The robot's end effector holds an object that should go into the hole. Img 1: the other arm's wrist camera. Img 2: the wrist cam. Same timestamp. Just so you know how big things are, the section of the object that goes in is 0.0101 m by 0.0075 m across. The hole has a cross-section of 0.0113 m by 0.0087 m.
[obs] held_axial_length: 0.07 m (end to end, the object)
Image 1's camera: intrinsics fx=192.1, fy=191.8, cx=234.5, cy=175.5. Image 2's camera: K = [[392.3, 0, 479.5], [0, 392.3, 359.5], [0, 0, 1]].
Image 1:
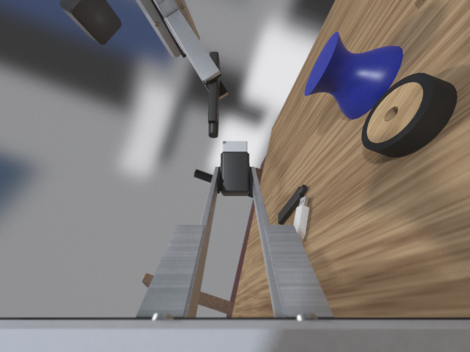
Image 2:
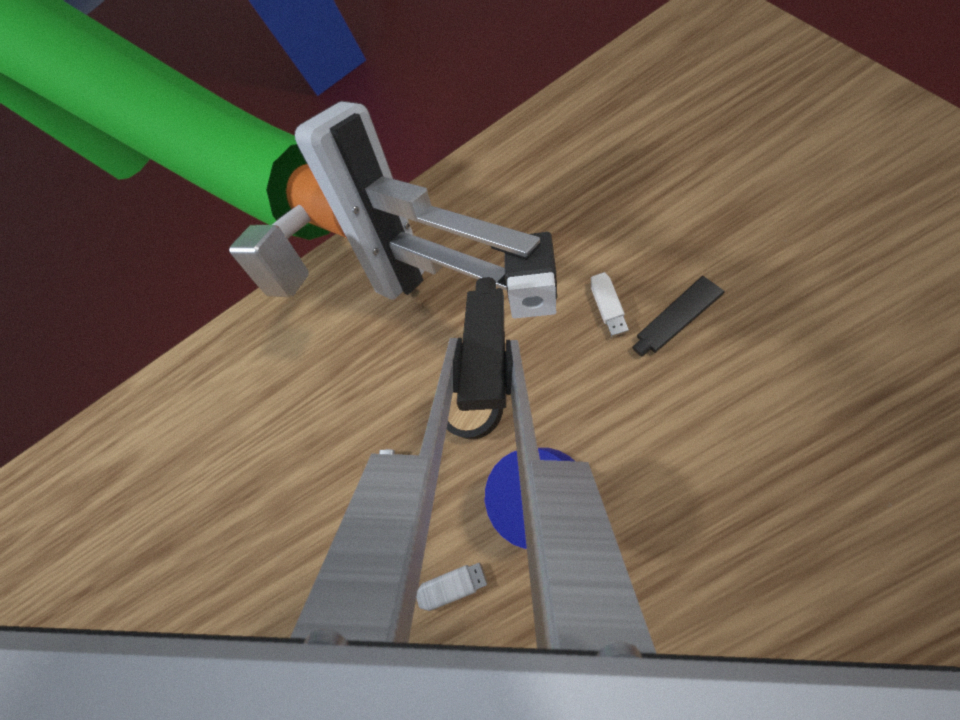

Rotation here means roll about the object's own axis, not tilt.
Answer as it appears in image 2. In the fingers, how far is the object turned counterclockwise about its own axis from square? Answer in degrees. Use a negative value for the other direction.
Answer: +10
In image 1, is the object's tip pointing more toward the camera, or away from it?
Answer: Toward
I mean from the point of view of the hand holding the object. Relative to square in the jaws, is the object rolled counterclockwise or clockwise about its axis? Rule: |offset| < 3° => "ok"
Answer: Counterclockwise
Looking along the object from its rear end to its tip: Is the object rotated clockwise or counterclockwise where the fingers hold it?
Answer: Counterclockwise
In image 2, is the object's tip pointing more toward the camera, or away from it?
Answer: Away
